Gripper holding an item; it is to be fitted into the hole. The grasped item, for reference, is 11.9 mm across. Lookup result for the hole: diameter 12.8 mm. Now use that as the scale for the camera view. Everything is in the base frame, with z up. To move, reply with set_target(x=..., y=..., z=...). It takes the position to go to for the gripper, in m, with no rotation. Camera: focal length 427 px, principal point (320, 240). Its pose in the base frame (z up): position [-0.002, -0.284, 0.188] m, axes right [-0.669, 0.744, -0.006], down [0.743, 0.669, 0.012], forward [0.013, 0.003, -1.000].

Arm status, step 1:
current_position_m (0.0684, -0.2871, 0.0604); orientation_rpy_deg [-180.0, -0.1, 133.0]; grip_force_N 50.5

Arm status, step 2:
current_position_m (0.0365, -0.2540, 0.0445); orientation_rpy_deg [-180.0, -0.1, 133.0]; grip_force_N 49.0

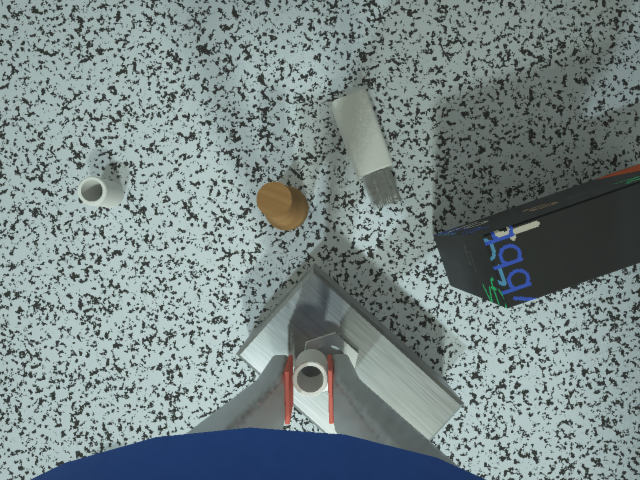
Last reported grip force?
49.0 N
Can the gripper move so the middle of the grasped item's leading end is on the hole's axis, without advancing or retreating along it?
set_target(x=0.0318, y=-0.2495, z=0.0445)
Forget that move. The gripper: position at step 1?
(0.0684, -0.2871, 0.0604)
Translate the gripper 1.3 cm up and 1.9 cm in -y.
set_target(x=0.0365, y=-0.2730, z=0.0575)
